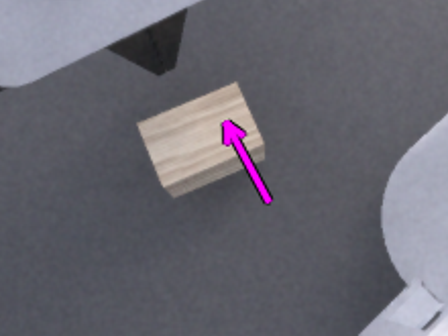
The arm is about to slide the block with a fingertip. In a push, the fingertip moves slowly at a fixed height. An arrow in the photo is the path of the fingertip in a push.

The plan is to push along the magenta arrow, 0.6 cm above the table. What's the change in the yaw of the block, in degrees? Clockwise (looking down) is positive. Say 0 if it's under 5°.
-36
